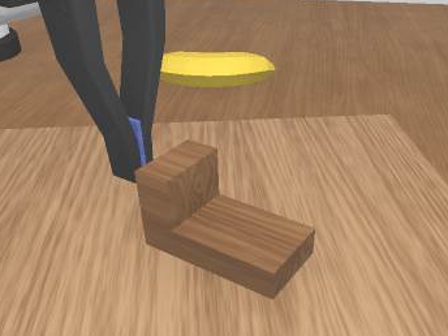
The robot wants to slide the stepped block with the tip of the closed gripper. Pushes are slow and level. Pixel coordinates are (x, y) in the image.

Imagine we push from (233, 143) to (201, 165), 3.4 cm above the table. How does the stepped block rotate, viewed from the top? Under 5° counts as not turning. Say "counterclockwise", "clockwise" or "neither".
counterclockwise

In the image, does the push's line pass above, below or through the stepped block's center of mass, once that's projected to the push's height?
Above it

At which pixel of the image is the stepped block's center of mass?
(213, 220)

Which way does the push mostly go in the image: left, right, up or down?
left
